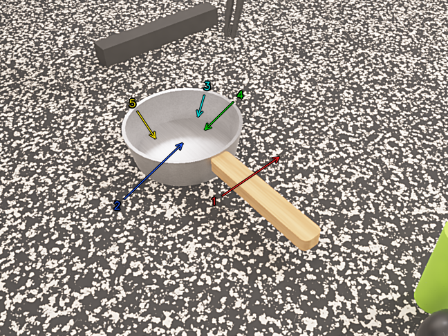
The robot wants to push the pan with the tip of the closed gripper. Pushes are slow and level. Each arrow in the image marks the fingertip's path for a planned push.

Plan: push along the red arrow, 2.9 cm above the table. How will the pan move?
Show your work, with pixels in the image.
The push goes from (222, 195) to (278, 157).
In the image, it goes mostly right.
The center of mass is at (190, 145). Projected to the push's height, it's at (189, 135).
The push's line passes below the center of mass.
Pushing right, below the center of mass, turns it counterclockwise.
Answer: It slides, and turns counterclockwise by about 35° (seen from above).
